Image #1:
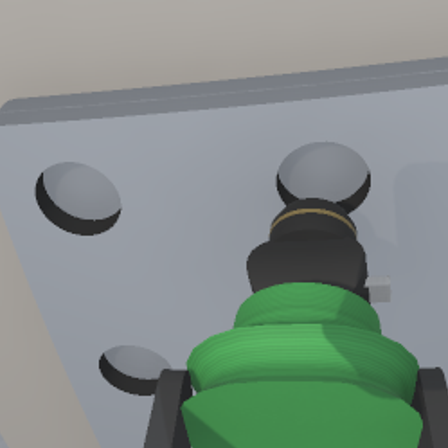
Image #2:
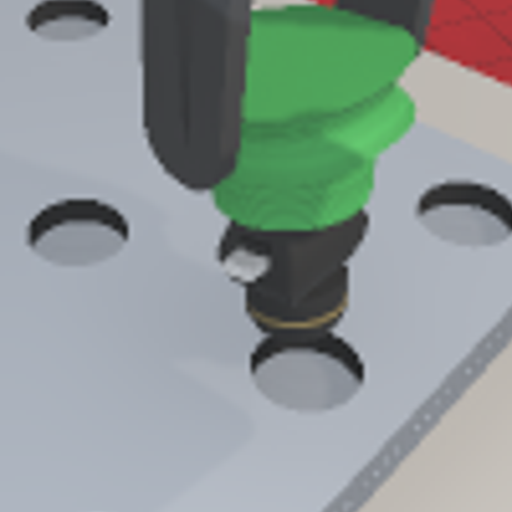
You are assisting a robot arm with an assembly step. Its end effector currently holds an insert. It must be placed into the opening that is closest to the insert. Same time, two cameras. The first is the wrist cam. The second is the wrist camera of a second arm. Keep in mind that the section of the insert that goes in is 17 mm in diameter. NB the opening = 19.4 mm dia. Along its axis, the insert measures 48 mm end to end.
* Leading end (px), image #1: (314, 222)
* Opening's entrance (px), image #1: (323, 182)
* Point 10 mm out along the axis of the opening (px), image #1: (324, 210)
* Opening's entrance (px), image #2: (306, 368)
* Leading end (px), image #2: (297, 317)
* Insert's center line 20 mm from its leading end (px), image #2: (292, 217)
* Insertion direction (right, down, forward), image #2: [0.00, 0.72, 0.69]
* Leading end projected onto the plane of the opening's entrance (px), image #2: (294, 347)
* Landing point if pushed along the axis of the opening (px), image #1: (313, 200)
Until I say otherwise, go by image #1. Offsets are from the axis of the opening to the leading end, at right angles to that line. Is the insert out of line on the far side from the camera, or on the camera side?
On the far side from the camera, 5 mm.
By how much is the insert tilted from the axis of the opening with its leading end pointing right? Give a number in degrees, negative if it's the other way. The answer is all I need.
+3
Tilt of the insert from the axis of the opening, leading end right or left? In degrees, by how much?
3° right
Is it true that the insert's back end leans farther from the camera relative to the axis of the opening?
Yes
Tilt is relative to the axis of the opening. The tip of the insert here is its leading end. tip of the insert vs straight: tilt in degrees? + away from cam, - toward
-10°
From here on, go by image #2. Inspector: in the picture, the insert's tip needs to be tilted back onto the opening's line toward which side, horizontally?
Left
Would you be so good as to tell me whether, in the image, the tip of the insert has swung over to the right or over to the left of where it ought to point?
It has swung 6° over to the right.
